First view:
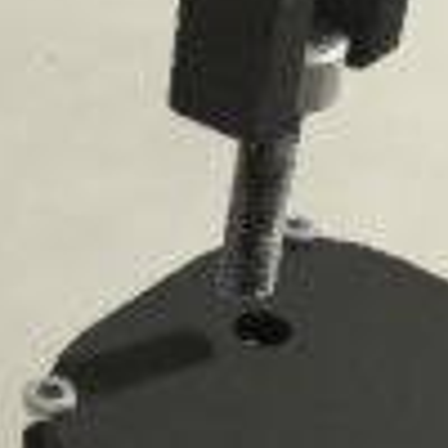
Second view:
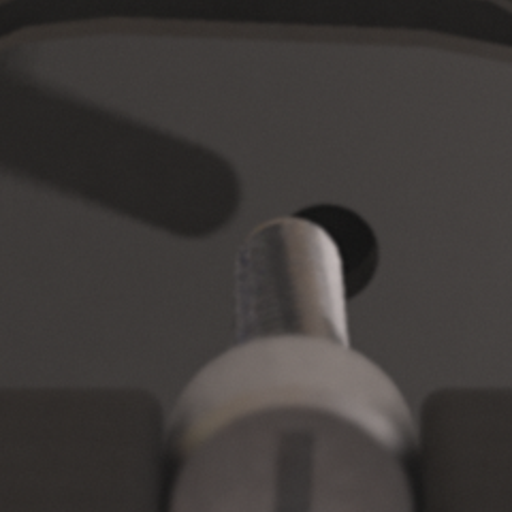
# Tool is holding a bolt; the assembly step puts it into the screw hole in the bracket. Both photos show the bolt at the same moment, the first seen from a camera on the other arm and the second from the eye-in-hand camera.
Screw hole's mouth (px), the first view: [262, 328]
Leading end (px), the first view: [244, 286]
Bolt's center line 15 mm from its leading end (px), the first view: [265, 161]
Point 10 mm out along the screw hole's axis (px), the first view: [275, 251]
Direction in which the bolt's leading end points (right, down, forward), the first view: [-0.09, 0.79, 0.60]
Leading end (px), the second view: [288, 264]
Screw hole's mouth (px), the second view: [325, 254]
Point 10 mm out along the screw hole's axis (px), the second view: [328, 320]
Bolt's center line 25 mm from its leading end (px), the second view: [291, 471]
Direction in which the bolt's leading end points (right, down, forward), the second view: [-0.01, -0.21, 0.98]
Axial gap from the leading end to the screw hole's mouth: 6 mm
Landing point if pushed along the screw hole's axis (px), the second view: [288, 228]
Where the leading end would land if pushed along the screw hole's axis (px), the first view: [237, 331]
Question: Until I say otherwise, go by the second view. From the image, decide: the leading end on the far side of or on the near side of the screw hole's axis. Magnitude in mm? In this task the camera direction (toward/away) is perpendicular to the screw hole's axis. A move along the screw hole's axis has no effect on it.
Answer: Near side, 2 mm
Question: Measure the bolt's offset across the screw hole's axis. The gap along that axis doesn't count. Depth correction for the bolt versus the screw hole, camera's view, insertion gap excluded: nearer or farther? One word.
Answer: farther
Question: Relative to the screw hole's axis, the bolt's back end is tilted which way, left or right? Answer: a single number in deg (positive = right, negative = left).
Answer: 0
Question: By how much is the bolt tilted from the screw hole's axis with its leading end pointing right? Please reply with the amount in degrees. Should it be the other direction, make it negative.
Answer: 0
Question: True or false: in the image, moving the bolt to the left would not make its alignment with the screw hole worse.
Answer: False
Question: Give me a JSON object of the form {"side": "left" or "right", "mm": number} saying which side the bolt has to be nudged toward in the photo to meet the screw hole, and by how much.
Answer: {"side": "right", "mm": 2}
